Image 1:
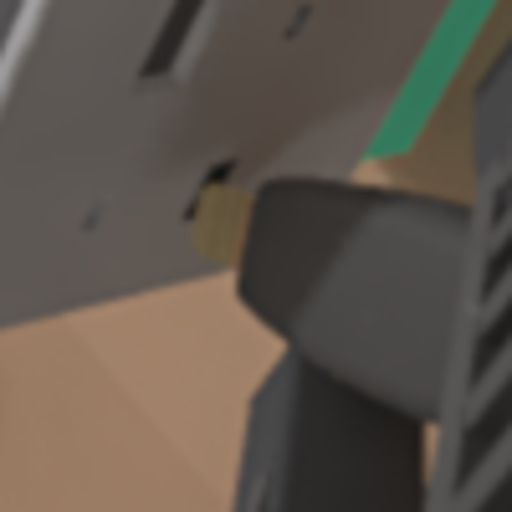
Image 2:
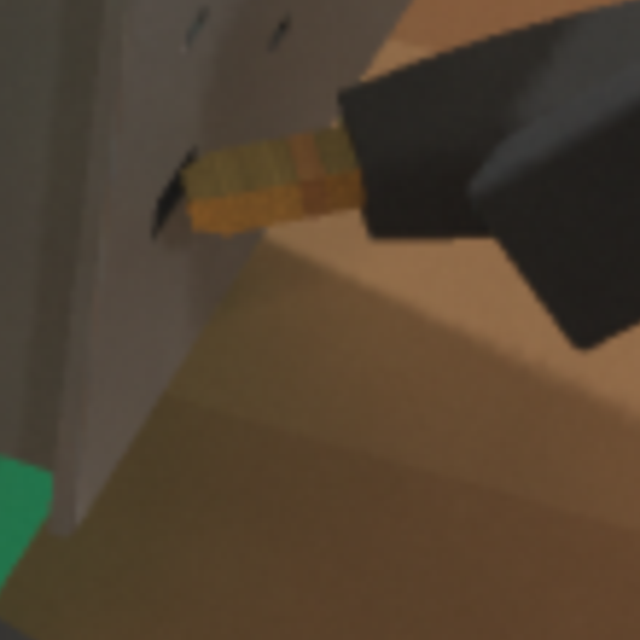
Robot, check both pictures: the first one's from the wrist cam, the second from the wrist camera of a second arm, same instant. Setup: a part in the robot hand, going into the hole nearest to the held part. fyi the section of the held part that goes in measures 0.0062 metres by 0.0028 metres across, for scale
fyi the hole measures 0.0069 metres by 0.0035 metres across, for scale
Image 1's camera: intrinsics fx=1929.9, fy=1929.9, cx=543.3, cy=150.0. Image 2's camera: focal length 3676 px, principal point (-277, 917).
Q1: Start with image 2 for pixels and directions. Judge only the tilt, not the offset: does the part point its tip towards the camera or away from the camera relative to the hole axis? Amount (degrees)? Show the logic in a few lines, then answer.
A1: If it were straight, the part would be seen about 77° from end-on
It's seen about 92° from end-on
Its rear end leans 92 - 77 = 15° away from the camera, so its tip points towards the camera
So: Towards, 15 deg
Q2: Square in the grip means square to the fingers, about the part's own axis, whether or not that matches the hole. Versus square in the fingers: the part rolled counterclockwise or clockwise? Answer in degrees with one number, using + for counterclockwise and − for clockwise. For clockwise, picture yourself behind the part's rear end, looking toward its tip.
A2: 4
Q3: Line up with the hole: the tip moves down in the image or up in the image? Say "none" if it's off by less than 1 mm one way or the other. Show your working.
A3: Tip at (186, 199), hole at (173, 192)
Gap along the axis ≈ 1.4 mm
Pushed straight in, it lands at (166, 193)
Its miss has a component of 3.0 px down in the image
Scale that way ≈ 15.52 px/mm
Offset = 3.0 / 15.52 = 0.2 mm
So: none
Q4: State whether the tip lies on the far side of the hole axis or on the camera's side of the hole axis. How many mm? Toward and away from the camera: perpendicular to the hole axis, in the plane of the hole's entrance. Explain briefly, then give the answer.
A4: Image 2: tip at (186, 199), hole at (173, 192)
Image 1: tip at (204, 215), hole at (209, 190)
Let g be the gap along the axis, d the offset away from image 2's camera, and s the offset downward in image 2
s ≈ 0.2 mm
In image 2 it looks 1.0 mm out along the axis: 0.97 g + 0.23 d = 1.0
In image 1 it looks -1.8 mm across the axis (right is positive): 1.0 d - 0.04 s = -1.8
Solving: g = 1.5 mm, d = -1.8 mm
So: Camera's side, 1.8 mm
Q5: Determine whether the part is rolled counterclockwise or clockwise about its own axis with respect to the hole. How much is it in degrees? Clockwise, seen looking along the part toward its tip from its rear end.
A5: Clockwise, 9 deg
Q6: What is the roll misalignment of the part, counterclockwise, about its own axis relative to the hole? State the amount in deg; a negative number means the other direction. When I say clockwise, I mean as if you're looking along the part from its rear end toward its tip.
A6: -9
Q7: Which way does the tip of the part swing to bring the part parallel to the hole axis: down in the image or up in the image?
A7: Up
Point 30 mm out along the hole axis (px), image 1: (428, 426)
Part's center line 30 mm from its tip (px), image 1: (417, 299)
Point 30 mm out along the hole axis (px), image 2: (607, 333)
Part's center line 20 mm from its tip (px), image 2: (491, 138)
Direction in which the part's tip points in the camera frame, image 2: [-0.98, 0.18, 0.12]
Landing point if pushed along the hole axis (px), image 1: (194, 204)
